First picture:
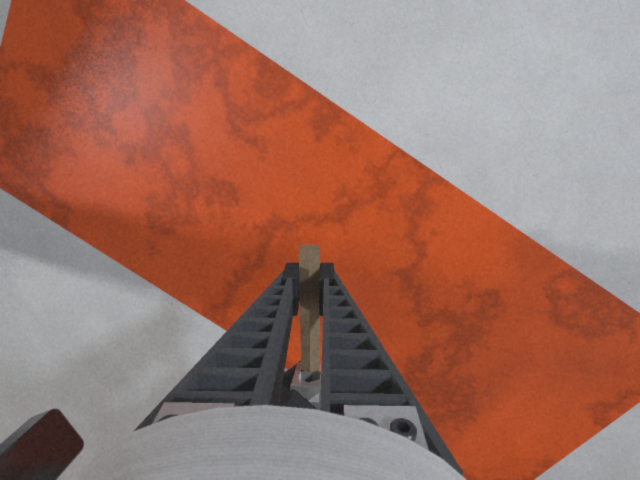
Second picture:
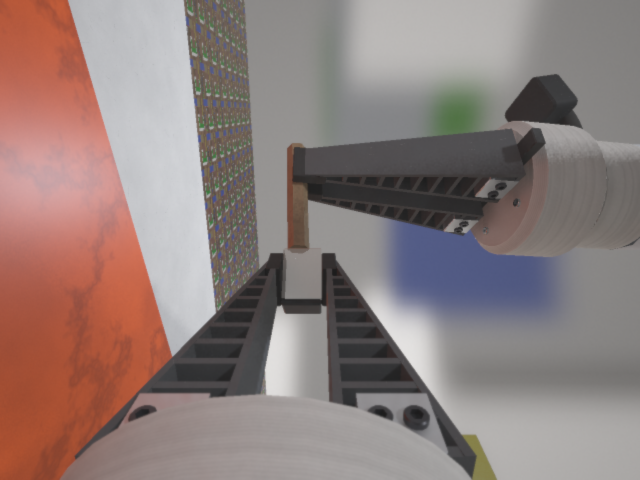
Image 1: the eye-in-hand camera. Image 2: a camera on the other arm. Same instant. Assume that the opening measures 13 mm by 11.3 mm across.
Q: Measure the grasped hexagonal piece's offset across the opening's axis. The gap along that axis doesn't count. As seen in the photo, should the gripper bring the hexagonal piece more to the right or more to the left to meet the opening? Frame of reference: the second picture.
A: It should bring it more to the right.
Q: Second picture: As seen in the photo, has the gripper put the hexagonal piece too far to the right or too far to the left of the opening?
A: It has put it too far to the left.
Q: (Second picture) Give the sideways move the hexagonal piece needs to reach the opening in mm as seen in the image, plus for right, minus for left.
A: +2.7 mm
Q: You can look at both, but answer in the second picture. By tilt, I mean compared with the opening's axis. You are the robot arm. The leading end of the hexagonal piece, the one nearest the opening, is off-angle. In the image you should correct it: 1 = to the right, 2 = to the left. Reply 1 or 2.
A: 2
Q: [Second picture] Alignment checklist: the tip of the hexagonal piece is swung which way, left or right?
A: right
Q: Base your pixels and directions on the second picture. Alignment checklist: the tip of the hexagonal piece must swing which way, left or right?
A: left
